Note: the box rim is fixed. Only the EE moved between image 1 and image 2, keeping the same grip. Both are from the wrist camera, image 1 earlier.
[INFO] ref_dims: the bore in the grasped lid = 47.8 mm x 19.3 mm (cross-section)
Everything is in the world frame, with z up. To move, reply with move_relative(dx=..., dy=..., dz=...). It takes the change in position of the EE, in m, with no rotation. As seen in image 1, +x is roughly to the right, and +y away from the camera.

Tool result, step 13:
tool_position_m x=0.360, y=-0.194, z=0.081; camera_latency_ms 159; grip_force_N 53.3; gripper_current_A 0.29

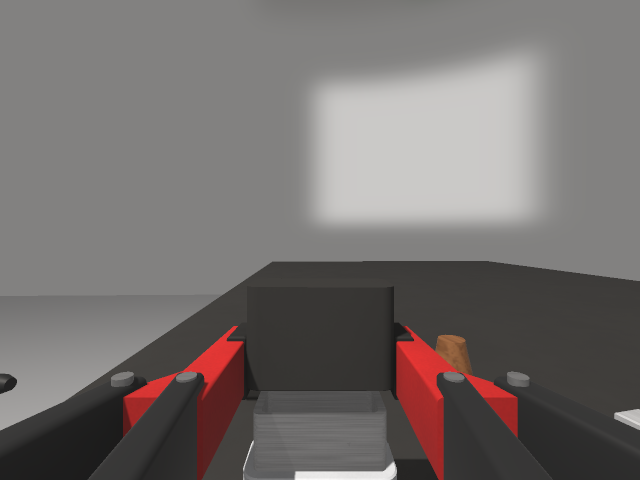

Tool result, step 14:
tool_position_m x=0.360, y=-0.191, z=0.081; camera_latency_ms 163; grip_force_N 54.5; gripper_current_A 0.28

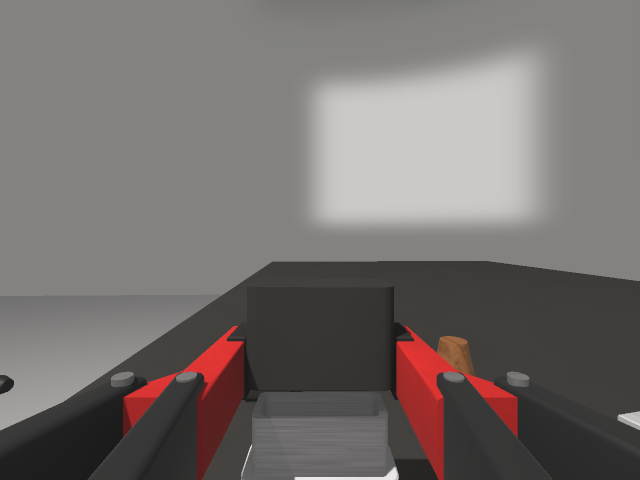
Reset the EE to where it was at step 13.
move_relative(dx=0.000, dy=-0.003, dz=0.000)
